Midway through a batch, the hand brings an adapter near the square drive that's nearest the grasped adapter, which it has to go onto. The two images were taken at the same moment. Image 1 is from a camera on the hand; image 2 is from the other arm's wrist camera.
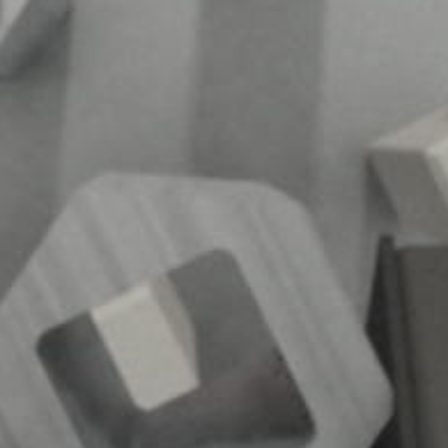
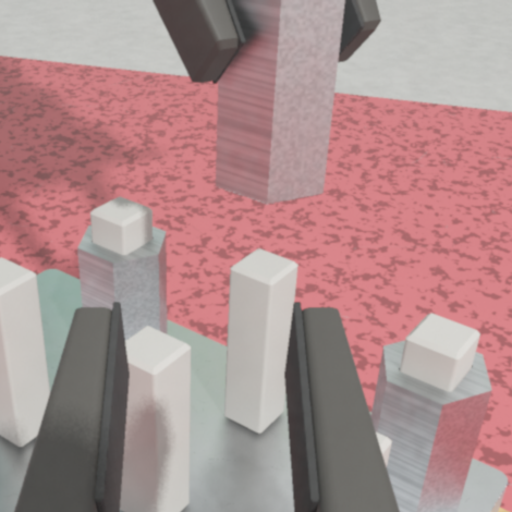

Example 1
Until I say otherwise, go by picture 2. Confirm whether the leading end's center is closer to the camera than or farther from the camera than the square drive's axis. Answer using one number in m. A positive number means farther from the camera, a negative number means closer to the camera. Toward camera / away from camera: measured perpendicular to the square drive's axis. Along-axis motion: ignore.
-0.0107
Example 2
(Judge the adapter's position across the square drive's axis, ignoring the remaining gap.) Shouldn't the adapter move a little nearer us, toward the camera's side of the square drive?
No
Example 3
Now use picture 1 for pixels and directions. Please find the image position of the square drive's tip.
(120, 367)
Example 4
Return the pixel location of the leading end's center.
(175, 312)
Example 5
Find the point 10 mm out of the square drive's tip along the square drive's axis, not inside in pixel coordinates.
(116, 382)
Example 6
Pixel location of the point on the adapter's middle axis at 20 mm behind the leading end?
(176, 343)
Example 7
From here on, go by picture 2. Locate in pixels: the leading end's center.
(270, 177)
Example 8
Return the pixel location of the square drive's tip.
(264, 263)
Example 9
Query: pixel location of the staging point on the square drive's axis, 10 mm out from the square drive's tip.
(267, 227)
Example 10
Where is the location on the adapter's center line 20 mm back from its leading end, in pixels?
(276, 87)
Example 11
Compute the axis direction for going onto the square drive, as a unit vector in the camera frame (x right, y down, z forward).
[-0.02, 0.82, 0.58]
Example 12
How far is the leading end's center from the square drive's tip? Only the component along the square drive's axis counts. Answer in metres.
0.0280 m
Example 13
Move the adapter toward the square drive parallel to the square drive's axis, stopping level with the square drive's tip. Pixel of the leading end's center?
(262, 286)
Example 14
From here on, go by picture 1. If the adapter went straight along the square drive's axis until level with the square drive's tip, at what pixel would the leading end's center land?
(175, 280)
